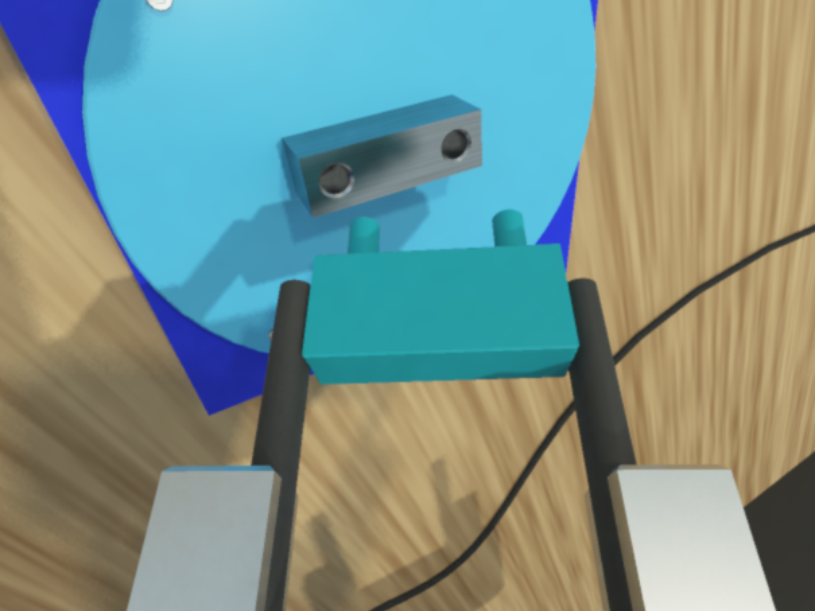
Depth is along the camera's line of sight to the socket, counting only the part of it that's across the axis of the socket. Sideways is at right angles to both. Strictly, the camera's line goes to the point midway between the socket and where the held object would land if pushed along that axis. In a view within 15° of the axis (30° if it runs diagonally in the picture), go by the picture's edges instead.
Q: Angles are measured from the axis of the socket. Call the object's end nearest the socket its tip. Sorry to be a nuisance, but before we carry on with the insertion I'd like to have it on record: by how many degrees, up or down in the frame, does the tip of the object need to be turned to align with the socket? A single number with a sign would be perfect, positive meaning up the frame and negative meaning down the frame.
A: -33.5°

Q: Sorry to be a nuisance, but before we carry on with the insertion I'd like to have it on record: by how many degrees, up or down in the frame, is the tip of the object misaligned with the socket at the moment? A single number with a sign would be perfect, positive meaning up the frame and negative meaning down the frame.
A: +33.5°

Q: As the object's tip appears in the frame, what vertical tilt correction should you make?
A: Tip tilted down

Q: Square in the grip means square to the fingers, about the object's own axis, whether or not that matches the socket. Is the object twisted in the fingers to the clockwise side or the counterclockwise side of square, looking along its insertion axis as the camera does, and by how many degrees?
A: the counterclockwise side, 4.1 degrees

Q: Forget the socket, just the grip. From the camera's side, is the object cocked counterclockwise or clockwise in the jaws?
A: counterclockwise

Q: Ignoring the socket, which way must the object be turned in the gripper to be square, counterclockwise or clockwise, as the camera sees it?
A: It must be turned clockwise in the gripper.

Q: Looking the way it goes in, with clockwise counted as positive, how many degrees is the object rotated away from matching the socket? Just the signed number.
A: -4.1

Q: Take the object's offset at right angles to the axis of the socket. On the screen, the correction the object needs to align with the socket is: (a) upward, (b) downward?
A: (a) upward

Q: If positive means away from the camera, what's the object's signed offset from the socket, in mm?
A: +5.5 mm
